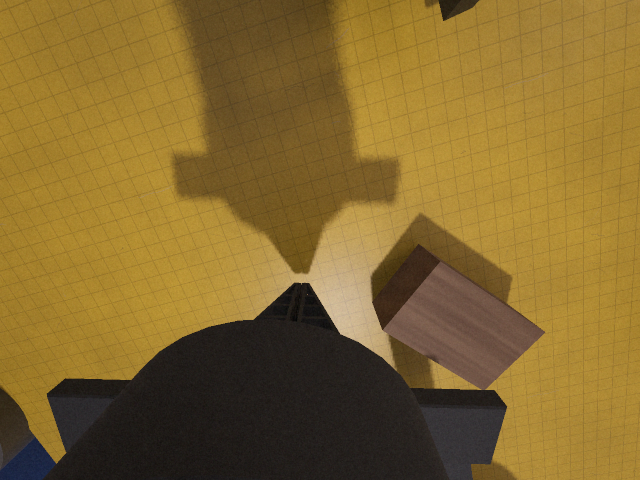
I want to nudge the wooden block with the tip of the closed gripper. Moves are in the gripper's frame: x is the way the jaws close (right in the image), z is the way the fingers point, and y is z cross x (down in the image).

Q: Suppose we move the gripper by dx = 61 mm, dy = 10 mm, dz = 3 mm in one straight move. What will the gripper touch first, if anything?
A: The wooden block

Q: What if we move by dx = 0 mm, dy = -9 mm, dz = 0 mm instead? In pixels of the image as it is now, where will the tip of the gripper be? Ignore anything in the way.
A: (301, 273)

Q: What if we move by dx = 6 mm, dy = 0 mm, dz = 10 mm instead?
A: (312, 280)

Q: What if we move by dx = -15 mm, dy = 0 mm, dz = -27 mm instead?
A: (266, 311)

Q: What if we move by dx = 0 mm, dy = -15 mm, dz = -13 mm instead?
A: (301, 273)

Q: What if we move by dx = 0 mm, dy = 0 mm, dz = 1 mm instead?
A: (301, 287)
